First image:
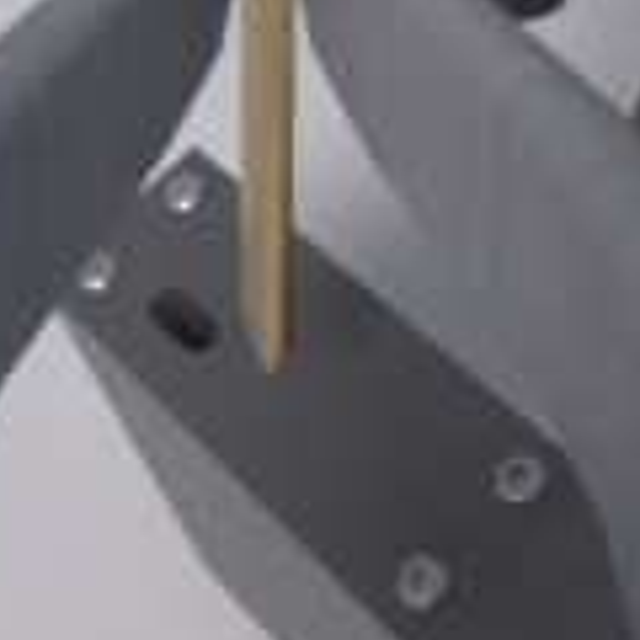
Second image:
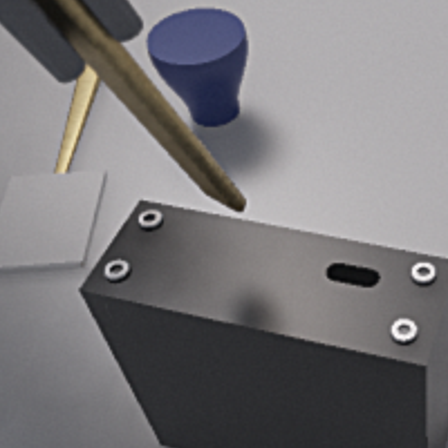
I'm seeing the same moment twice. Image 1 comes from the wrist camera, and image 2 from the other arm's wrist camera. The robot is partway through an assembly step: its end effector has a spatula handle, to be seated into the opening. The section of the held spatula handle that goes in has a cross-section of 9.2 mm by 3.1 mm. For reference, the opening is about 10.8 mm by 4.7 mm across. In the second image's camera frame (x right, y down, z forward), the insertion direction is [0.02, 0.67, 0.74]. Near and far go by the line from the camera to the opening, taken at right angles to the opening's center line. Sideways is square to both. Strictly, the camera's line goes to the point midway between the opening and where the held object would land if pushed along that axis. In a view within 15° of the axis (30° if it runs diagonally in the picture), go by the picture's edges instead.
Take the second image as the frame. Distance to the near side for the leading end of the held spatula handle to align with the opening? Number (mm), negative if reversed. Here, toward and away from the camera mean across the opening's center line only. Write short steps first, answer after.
The second image: leading end at (232, 204), opening at (352, 275)
The first image: leading end at (267, 352), opening at (184, 319)
Let g be the gap along the axis, d the offset away from the second image's camera, and s the offset to the right in the second image
s ≈ -19.5 mm
In the second image it looks 15.6 mm out along the axis: 0.63 g + 0.77 d + 0.08 s = 15.6
In the first image it looks -7.0 mm out along the axis: 0.65 g - 0.52 d + 0.55 s = -7.0
Solving: g = 14.2 mm, d = 10.6 mm
Answer: 10.6

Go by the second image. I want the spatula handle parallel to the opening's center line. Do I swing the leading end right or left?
Left

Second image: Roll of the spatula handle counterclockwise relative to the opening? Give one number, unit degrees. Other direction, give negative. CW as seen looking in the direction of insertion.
-17

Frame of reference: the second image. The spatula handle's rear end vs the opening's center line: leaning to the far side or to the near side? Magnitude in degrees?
19 degrees to the near side

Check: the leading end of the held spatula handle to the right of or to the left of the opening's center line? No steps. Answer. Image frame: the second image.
Left

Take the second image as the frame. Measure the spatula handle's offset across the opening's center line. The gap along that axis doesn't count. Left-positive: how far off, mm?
19.5 mm

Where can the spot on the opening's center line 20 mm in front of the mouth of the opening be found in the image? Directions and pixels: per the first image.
(125, 209)

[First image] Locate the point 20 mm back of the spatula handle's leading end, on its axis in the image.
(267, 190)

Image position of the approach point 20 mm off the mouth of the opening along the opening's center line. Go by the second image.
(344, 203)

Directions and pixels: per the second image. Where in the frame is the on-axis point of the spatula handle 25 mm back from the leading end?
(179, 143)

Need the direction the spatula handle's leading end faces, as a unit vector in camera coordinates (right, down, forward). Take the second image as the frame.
[0.12, 0.35, 0.93]

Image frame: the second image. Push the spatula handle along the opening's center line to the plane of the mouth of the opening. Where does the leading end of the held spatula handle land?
(245, 254)

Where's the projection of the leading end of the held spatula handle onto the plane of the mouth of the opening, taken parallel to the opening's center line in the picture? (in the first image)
(307, 431)

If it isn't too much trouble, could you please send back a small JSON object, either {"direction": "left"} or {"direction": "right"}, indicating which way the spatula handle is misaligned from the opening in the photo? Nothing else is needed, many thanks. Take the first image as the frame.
{"direction": "right"}

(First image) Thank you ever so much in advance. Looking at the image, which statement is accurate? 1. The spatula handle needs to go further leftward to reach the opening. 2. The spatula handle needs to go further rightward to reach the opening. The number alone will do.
1
